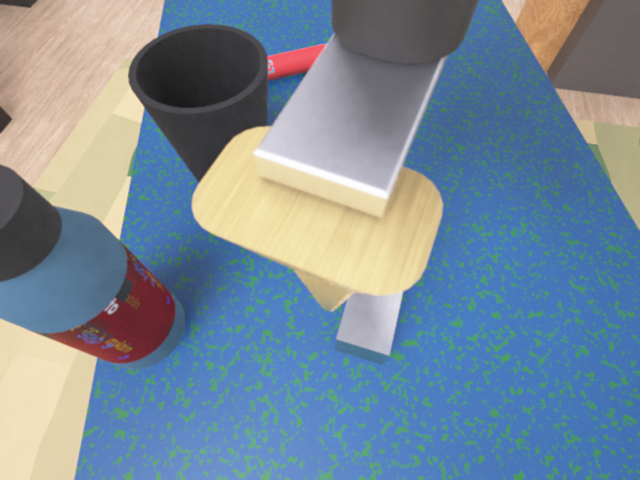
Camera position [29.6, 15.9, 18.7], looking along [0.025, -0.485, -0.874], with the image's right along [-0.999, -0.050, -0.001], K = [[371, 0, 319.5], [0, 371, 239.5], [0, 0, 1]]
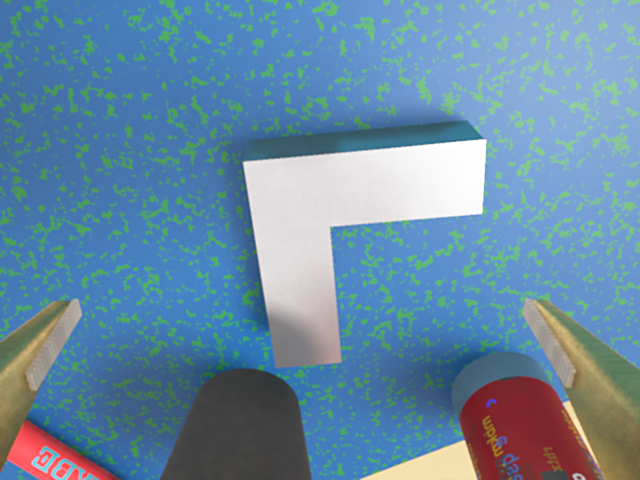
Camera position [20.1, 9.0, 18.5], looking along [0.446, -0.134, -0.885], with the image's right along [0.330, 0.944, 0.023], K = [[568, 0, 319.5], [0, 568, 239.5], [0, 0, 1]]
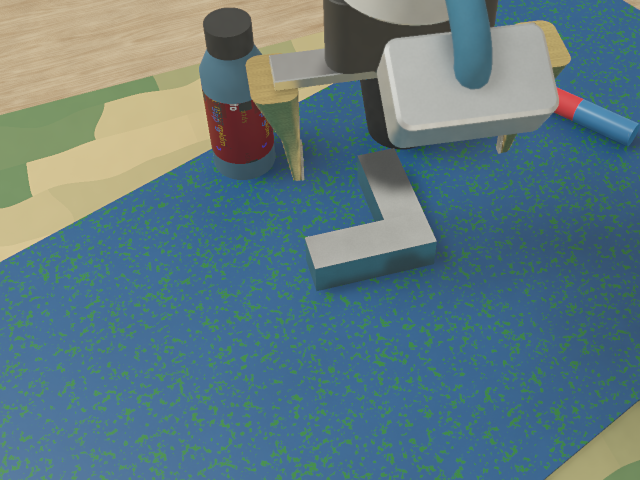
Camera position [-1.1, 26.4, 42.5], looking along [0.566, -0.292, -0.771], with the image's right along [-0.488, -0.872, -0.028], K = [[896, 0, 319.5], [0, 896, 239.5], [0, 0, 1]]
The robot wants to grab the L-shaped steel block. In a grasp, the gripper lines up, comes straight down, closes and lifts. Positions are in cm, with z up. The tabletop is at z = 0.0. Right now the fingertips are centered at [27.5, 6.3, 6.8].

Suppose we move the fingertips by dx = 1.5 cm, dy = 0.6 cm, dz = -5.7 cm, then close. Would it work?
Yes.

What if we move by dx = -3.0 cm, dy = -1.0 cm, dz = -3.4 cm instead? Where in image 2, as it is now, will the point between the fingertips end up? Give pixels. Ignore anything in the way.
[232, 162]

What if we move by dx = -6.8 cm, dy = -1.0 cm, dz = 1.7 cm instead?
[109, 67]
